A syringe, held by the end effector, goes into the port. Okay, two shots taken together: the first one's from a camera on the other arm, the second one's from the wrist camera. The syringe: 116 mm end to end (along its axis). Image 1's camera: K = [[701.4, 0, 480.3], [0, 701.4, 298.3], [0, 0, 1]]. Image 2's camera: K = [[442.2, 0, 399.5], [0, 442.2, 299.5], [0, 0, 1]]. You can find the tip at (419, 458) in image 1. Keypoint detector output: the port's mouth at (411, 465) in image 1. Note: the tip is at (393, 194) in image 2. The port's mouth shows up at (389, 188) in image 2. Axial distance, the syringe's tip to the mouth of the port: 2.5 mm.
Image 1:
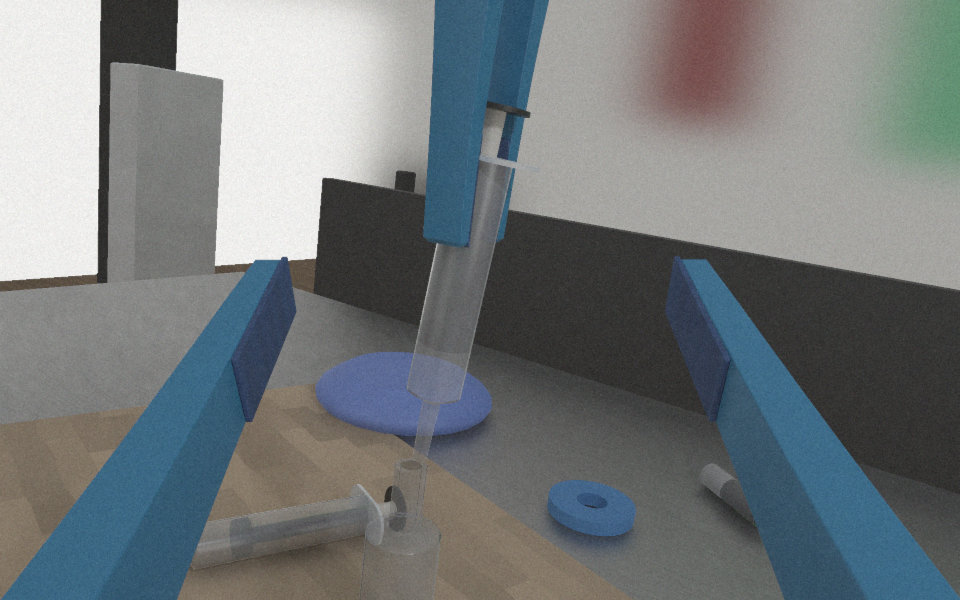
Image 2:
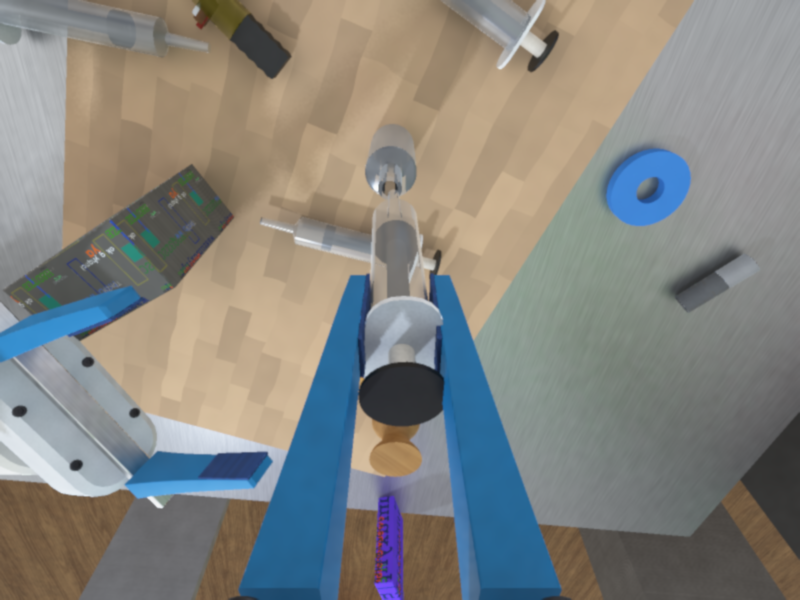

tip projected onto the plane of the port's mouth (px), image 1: (418, 465)
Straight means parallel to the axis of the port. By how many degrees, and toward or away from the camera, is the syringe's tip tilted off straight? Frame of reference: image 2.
5 degrees, toward the camera.
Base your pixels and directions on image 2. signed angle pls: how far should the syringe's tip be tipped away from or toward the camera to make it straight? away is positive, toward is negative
+5°
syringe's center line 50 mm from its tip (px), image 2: (396, 253)
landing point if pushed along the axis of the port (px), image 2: (393, 192)
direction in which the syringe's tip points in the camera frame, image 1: [-0.22, 0.95, 0.21]
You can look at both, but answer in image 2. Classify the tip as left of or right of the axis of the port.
right
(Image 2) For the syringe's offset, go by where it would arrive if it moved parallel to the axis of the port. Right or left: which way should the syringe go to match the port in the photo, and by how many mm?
Left, 1.7 mm
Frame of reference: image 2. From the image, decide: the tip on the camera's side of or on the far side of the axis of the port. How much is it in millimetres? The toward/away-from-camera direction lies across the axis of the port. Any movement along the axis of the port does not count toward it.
far side, 1.7 mm
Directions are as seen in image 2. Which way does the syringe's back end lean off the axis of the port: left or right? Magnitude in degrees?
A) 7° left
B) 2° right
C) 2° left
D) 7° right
B
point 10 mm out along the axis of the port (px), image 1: (414, 437)
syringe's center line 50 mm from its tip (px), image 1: (450, 315)
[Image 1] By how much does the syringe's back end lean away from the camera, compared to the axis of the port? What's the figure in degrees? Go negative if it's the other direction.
-1
